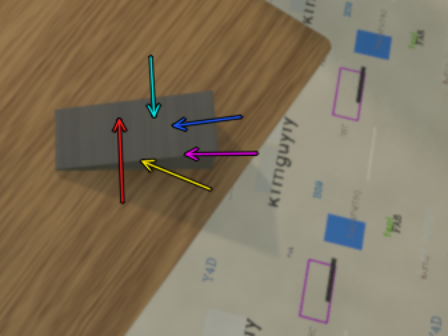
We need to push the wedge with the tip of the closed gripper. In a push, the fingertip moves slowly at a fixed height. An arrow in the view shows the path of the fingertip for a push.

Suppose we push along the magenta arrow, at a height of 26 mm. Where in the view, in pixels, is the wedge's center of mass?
(154, 133)

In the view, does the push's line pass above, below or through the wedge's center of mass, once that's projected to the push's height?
Below it

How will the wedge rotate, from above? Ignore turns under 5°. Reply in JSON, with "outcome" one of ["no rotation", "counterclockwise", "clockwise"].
{"outcome": "clockwise"}
